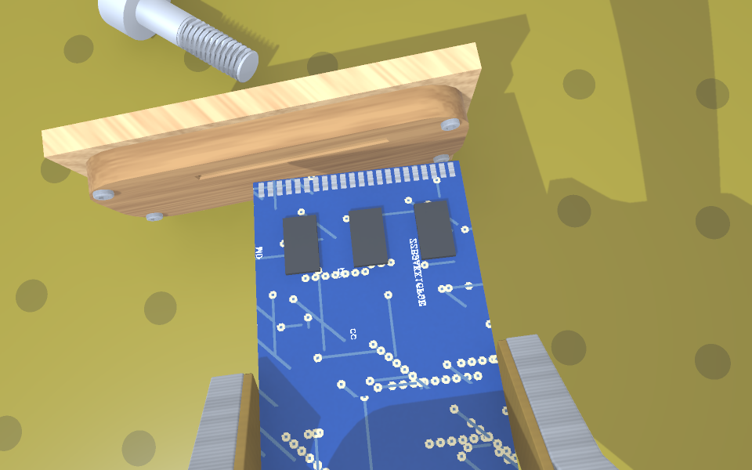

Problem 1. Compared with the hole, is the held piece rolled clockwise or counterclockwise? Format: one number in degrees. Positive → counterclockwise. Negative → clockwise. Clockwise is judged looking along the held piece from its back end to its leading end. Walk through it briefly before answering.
Across its leading end, its midline runs from (255, 183) to (456, 161)
Matched to the hole, that would run from (256, 186) to (457, 158)
So it's rolled about 3° clockwise
Final answer: -3

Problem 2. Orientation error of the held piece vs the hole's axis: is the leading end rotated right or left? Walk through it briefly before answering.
Leading end at (356, 172)
50 mm back along its center line: (382, 405)
If it were straight, that would be at (401, 401)
The difference has a component of 21.9 px left
At about 5.05 px/mm, that's 21.9 / 5.05 = 4.3 mm
Its back end leans asin(4.3 / 50) = 5° that way, so its leading end points right
Final answer: right

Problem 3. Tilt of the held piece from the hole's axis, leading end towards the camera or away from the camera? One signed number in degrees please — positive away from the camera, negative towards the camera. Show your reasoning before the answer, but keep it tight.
If it were straight, the held piece would be seen about 74° from end-on
It's seen about 61° from end-on
Its back end leans 74 - 61 = 13° towards the camera, so its leading end points away from the camera
Final answer: 13

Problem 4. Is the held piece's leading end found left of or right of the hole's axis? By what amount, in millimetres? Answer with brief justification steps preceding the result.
Leading end at (356, 172), hole at (292, 158)
Gap along the axis ≈ 9.2 mm
Pushed straight in, it lands at (348, 133)
Its miss has a component of 59.6 px right
Scale that way ≈ 4.29 px/mm
Offset = 59.6 / 4.29 = 13.9 mm
Final answer: right, 13.9 mm

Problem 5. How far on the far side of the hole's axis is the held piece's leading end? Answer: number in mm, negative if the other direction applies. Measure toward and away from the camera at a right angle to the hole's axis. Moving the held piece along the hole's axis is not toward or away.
-10.3

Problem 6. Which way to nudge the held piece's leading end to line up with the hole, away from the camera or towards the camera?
away

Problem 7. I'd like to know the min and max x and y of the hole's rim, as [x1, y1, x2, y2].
[196, 138, 387, 179]

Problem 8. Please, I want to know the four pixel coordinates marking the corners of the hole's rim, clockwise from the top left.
(196, 176), (387, 138), (387, 141), (200, 179)

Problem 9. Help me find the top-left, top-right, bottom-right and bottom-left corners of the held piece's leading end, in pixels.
(254, 181), (457, 160), (456, 163), (256, 185)

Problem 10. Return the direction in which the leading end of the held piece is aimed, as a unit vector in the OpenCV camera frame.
[-0.11, -0.92, 0.38]

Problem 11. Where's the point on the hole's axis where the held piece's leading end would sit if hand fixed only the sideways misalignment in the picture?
(299, 195)
